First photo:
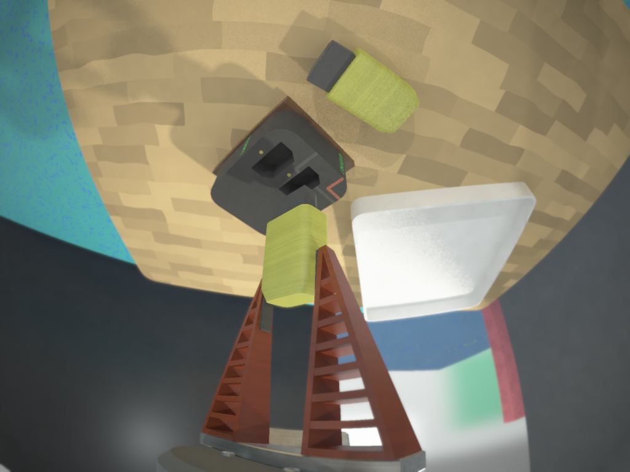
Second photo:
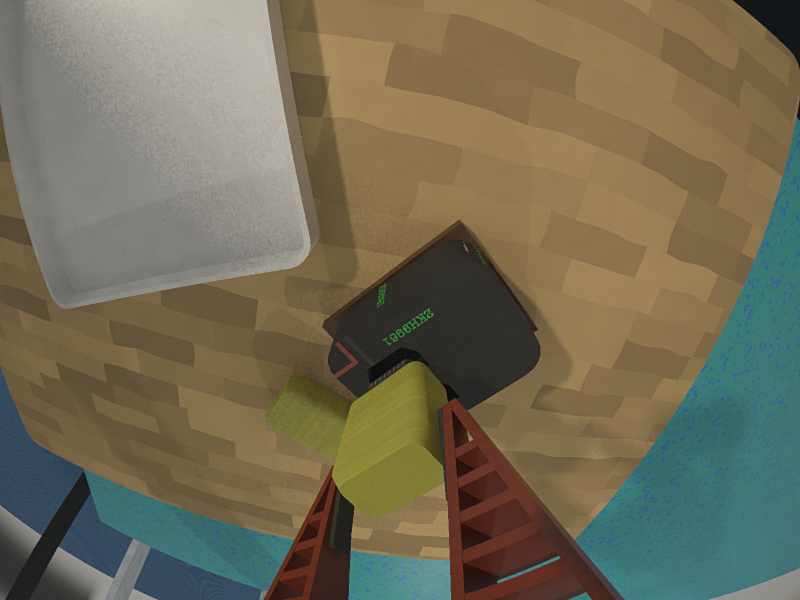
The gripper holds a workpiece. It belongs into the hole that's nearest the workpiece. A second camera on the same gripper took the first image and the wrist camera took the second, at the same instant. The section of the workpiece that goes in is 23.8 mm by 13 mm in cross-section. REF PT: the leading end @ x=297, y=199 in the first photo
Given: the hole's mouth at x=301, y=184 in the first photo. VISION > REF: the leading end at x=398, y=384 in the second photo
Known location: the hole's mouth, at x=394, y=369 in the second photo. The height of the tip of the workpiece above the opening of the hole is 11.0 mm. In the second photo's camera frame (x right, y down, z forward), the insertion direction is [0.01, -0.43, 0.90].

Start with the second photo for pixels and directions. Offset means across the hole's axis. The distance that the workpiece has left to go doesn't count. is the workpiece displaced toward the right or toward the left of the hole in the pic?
toward the right

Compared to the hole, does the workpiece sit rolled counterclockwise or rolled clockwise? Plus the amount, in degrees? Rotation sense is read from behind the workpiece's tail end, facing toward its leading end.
0°

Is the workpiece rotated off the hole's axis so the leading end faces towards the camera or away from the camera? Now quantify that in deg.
12° away

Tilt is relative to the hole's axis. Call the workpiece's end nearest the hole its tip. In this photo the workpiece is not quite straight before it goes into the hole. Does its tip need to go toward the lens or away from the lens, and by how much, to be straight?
Toward the lens, 12°

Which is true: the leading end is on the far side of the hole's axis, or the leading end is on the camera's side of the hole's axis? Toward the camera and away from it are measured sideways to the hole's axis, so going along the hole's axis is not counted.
Camera's side
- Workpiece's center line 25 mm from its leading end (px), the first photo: x=295, y=241
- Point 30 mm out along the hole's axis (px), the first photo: x=297, y=223
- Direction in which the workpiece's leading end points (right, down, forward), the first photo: [0.00, -0.88, 0.48]
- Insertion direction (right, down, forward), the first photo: [0.02, -0.76, 0.65]
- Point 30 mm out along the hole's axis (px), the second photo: x=392, y=423
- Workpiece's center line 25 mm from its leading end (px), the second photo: x=396, y=420
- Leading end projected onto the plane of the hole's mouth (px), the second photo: x=399, y=366
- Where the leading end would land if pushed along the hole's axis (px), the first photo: x=298, y=186

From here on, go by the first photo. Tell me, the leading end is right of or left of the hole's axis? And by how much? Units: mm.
1.3 mm left

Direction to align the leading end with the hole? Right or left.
Right
